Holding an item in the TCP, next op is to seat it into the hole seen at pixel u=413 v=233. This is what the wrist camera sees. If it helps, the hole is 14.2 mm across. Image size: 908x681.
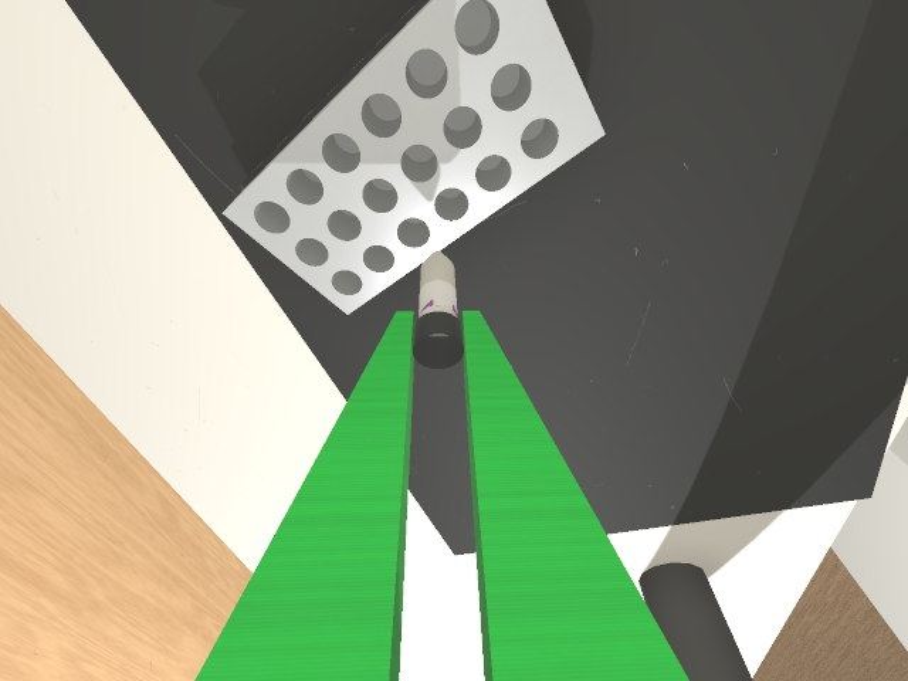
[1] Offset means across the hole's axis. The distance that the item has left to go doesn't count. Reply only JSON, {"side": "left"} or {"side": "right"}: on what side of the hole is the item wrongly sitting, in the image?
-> {"side": "right"}
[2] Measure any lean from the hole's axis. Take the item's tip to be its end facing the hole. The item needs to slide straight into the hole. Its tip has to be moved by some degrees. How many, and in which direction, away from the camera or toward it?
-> 2.2 degrees, away from the camera.
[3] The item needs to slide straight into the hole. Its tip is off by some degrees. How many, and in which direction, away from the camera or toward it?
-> 2.2 degrees, toward the camera.
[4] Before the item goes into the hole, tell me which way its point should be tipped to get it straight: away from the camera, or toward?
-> Away
